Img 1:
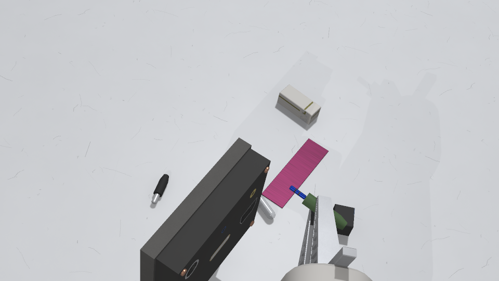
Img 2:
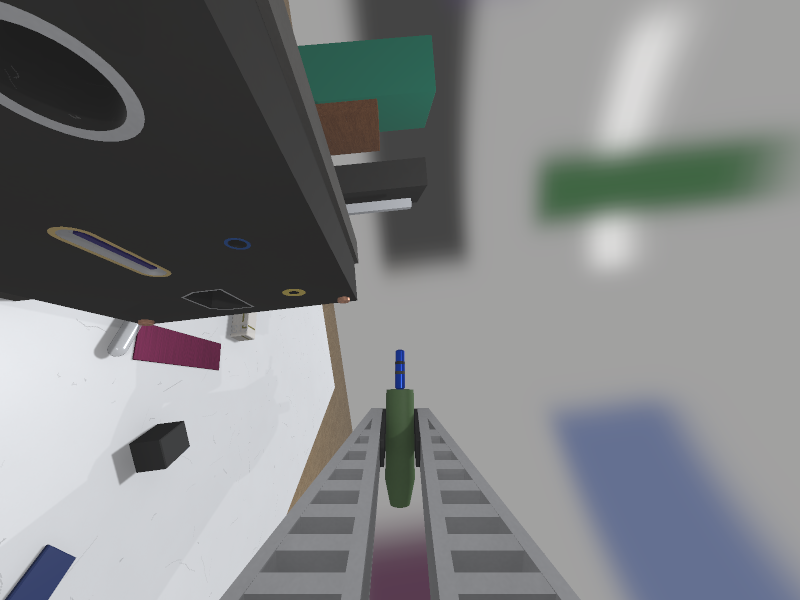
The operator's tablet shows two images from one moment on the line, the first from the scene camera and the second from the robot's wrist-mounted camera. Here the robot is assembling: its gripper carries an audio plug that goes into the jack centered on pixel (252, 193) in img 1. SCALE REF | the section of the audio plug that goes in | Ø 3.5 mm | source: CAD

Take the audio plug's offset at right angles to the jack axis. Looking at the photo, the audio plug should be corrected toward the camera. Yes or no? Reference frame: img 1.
No
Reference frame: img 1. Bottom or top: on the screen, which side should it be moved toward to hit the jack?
bottom
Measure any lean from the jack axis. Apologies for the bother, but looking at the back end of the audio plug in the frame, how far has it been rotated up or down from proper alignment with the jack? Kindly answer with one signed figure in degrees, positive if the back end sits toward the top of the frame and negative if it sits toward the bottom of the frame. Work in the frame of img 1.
-4°
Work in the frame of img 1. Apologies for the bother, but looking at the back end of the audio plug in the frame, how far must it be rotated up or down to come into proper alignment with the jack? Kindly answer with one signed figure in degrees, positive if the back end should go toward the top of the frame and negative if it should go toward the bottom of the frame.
+4°
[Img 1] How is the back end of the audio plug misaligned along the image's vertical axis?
Tilted down
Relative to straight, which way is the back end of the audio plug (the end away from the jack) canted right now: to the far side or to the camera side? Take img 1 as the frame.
Far side
